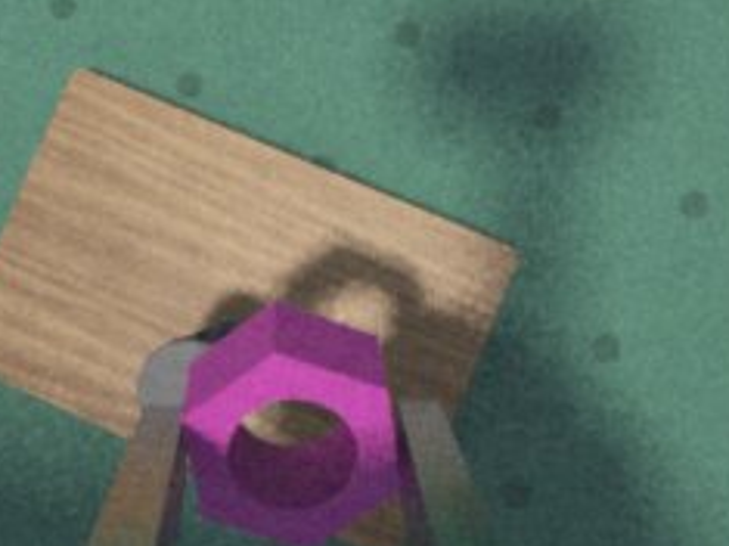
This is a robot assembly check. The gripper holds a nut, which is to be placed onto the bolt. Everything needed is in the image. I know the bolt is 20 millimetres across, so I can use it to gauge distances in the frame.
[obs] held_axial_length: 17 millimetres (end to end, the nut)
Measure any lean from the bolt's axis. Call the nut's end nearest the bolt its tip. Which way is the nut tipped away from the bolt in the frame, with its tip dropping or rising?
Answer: rising
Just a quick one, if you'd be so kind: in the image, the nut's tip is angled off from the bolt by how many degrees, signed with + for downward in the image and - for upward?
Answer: -25°
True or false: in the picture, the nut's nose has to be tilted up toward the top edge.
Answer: False
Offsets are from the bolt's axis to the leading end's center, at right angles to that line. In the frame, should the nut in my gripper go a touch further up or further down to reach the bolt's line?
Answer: down
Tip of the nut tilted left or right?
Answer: Left
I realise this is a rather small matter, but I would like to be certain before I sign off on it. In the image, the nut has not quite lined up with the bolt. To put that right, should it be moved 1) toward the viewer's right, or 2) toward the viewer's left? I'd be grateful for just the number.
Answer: 2
